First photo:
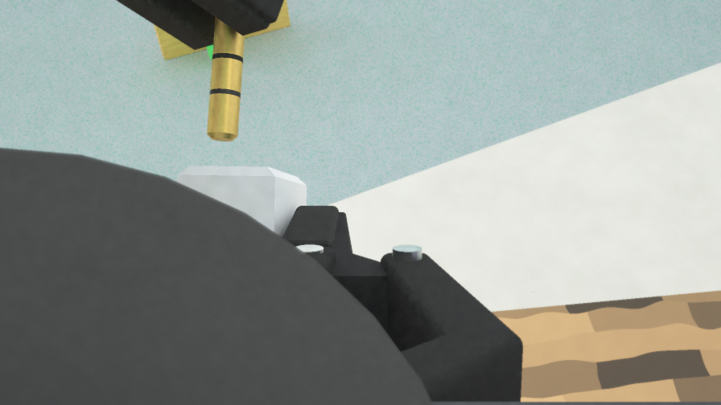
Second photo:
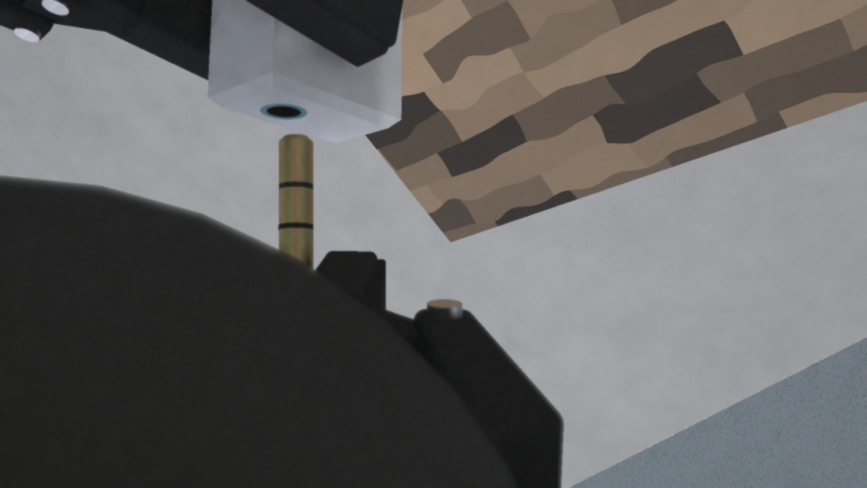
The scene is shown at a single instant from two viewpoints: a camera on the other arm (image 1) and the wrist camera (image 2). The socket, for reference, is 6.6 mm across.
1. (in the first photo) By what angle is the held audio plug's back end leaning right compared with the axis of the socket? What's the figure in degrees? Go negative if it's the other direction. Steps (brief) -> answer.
Tip at (222, 139)
20 mm back along its center line: (228, 45)
If it were straight, that would be at (224, 44)
The difference has a component of 4.0 px right
At about 4.87 px/mm, that's 4.0 / 4.87 = 0.8 mm
Its back end leans asin(0.8 / 20) = 2° that way, so its tip points left
Answer: 2

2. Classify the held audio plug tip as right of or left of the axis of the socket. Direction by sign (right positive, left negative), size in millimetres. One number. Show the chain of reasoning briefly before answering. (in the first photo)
Tip at (222, 139), socket at (244, 169)
Gap along the axis ≈ 6.2 mm
Pushed straight in, it lands at (221, 169)
Its miss has a component of 23.4 px left
Scale that way ≈ 4.89 px/mm
Offset = 23.4 / 4.89 = 4.8 mm
Answer: -4.8

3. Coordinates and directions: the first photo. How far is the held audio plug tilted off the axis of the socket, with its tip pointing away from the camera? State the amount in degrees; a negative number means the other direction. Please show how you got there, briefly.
Tip at (222, 139)
20 mm back along its center line: (228, 45)
If it were straight, that would be at (224, 44)
The difference has a component of 1.2 px farther from the camera
At about 1.2 px/mm, that's 1.2 / 1.2 = 1.0 mm
Its back end leans asin(1.0 / 20) = 3° that way, so its tip points closer to the camera
Answer: -3

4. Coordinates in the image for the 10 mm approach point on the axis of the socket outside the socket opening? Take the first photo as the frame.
(245, 122)

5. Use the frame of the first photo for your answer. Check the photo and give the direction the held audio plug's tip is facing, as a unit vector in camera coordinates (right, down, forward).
[-0.05, 0.99, -0.09]

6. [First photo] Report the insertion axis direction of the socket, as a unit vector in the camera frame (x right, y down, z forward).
[-0.02, 1.00, -0.03]

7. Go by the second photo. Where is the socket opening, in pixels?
(283, 111)

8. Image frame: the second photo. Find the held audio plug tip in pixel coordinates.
(296, 136)

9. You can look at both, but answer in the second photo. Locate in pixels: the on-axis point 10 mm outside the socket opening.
(282, 162)

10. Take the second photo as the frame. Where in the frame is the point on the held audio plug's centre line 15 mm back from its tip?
(296, 216)

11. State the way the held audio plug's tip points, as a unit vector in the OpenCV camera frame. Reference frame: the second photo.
[-0.02, -0.99, 0.12]

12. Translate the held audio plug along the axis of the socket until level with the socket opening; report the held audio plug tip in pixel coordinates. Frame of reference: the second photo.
(297, 105)

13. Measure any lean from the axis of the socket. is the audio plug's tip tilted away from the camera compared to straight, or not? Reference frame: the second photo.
no
